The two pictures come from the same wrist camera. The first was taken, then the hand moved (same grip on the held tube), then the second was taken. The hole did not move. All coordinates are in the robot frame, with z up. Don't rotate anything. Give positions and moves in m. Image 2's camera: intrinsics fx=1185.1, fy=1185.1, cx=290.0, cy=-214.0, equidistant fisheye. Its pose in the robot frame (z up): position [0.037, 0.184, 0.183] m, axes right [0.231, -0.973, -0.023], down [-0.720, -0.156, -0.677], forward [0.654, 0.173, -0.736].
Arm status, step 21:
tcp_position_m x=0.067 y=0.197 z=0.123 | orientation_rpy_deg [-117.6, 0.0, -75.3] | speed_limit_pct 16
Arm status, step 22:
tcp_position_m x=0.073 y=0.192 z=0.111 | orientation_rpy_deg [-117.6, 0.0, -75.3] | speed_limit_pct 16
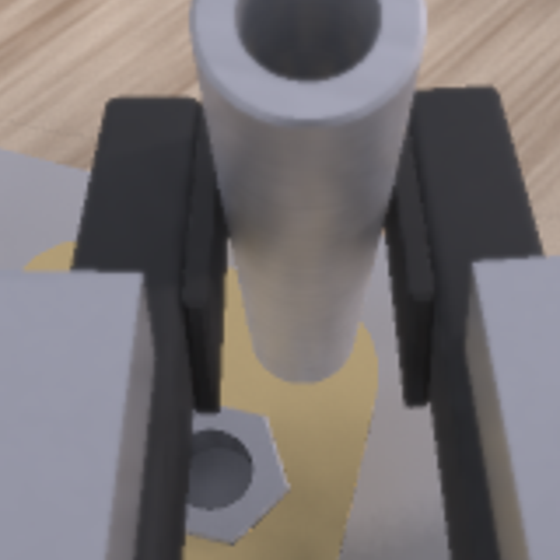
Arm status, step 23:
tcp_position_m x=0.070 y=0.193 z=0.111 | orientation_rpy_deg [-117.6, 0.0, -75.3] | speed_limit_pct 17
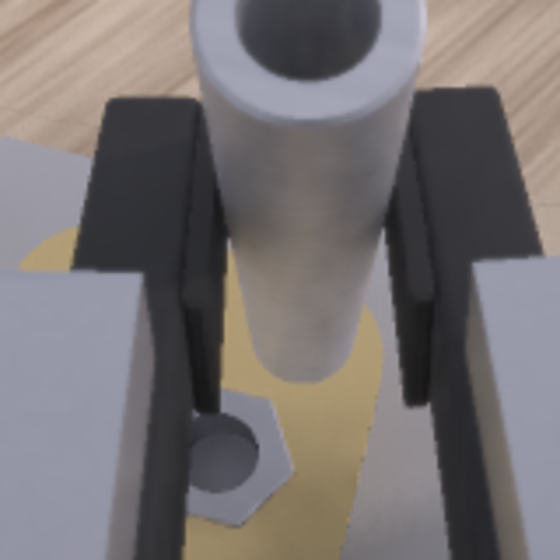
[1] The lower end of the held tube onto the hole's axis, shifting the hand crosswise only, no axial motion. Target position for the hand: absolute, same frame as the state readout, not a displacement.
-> x=0.062 y=0.202 z=0.111
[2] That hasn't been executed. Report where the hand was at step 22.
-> x=0.073 y=0.192 z=0.111
